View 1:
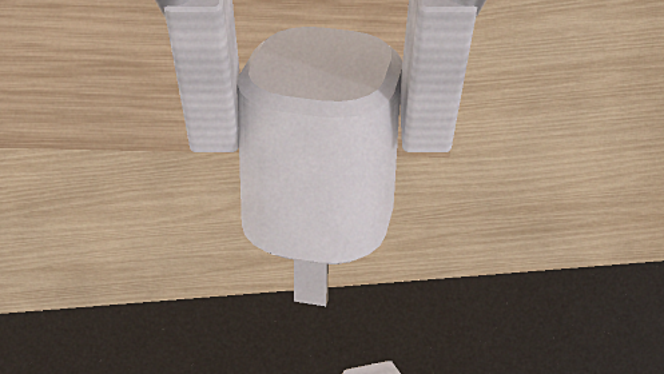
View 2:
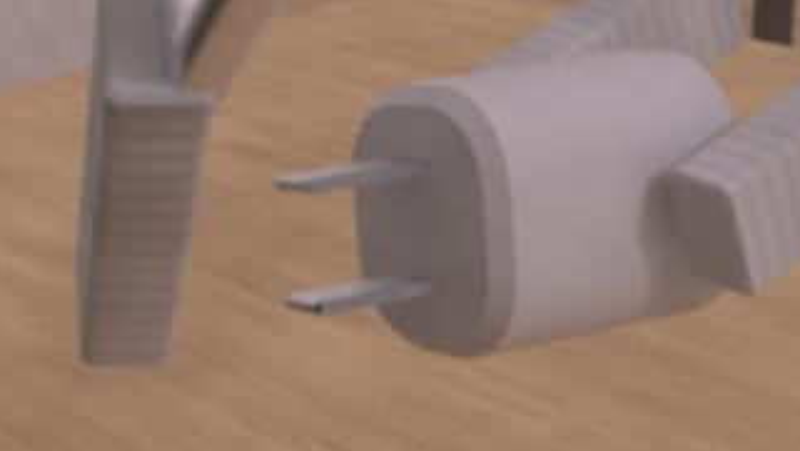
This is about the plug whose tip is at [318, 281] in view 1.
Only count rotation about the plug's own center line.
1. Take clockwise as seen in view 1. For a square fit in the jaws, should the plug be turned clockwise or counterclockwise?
Counterclockwise
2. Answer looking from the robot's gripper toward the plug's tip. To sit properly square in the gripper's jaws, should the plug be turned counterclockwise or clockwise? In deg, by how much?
Counterclockwise, 12.6 deg
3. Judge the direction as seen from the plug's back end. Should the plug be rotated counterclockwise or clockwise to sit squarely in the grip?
Counterclockwise
